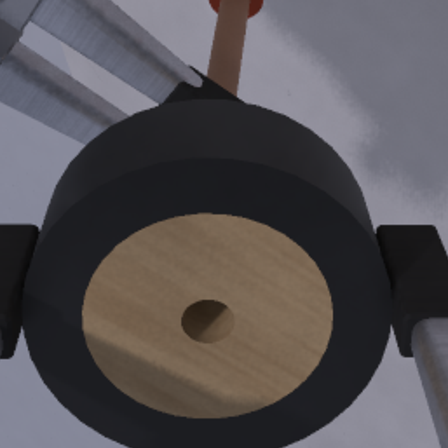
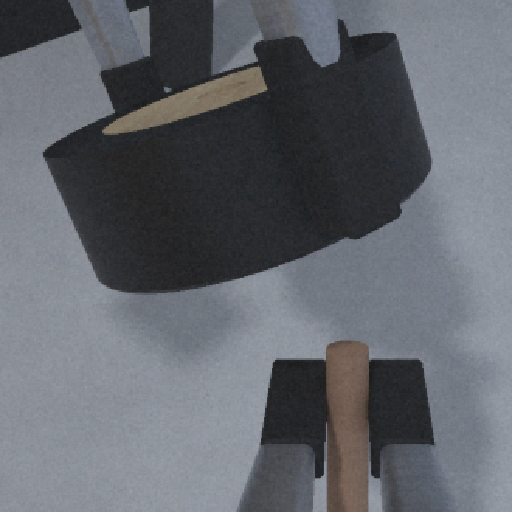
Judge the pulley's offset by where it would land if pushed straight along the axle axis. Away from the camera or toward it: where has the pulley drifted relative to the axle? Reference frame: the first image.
Toward it
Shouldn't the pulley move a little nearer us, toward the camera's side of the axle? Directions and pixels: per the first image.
No
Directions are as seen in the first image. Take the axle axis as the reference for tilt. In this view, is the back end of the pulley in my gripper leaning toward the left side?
No
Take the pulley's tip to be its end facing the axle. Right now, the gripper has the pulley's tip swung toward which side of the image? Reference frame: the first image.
Left
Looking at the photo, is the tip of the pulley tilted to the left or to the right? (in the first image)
To the left.
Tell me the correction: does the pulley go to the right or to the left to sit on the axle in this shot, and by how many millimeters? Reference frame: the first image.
To the left, 2.2 millimeters
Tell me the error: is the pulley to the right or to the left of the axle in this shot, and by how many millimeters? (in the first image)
To the right, 2.2 millimeters
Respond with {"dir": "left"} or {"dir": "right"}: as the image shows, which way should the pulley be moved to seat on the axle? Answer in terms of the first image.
{"dir": "left"}
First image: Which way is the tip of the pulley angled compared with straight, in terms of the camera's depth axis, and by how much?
Away from the camera, 17°
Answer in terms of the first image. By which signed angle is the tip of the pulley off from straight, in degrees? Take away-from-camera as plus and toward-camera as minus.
+17°
